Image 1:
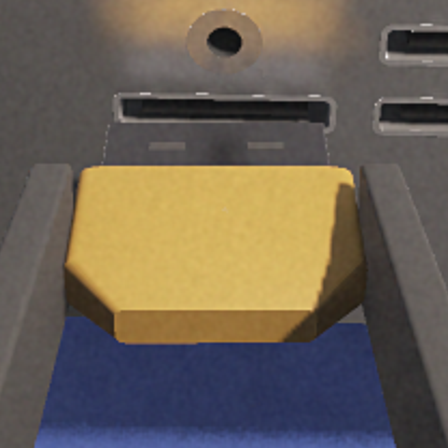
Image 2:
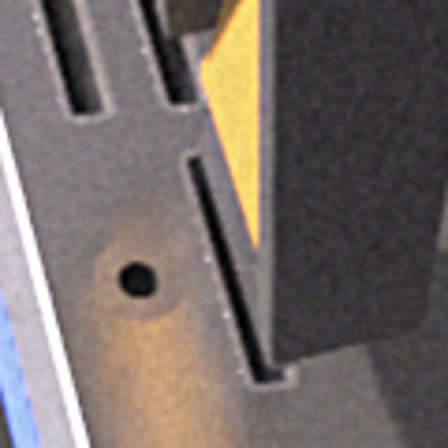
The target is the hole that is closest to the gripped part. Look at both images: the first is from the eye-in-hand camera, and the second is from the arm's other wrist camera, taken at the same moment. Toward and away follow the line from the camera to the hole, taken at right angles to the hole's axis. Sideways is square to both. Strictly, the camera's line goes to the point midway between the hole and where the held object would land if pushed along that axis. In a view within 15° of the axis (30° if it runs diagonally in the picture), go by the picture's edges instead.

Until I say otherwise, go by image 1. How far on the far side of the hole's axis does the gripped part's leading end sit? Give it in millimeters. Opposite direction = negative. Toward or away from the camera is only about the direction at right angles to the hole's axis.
0.1
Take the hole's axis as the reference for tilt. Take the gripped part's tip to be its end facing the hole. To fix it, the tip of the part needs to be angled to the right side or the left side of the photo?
It needs to be angled to the right side.
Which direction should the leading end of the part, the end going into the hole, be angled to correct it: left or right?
right
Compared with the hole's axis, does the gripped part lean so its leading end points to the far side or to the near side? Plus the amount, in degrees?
near side, 1 degree
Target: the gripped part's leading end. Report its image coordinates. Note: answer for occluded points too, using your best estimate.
(216, 134)
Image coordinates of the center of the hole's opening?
(224, 113)
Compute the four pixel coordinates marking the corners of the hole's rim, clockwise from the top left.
(118, 97), (330, 101), (329, 129), (120, 124)
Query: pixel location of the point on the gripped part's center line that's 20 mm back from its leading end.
(215, 241)
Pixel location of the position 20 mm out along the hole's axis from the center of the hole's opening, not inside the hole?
(218, 211)
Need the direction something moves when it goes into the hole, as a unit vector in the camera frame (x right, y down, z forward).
[0.03, -0.53, 0.85]
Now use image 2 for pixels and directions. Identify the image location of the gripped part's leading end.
(249, 252)
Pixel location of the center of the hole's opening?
(237, 266)
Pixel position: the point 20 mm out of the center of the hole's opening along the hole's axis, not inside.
(281, 169)
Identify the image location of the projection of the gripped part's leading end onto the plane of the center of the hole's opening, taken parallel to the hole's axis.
(240, 273)
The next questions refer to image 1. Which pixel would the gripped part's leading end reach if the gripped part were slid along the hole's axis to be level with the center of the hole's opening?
(217, 113)
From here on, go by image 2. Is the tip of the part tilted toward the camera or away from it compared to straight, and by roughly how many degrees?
Toward the camera, 3°
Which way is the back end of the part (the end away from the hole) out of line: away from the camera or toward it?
Away from the camera
